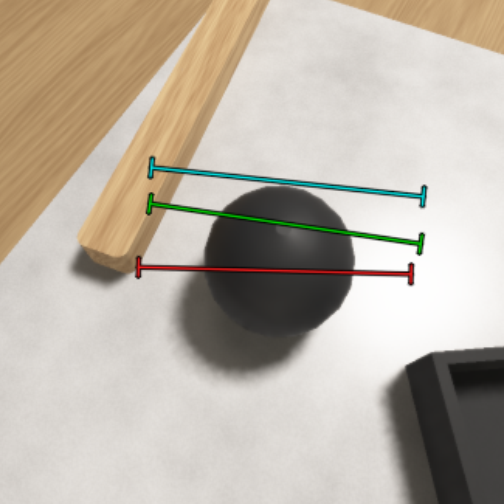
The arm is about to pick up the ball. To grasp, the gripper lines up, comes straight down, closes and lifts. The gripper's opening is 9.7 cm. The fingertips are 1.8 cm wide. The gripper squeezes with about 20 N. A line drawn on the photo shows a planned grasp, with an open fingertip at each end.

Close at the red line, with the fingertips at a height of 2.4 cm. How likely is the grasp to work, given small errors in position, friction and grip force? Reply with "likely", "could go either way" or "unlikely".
likely
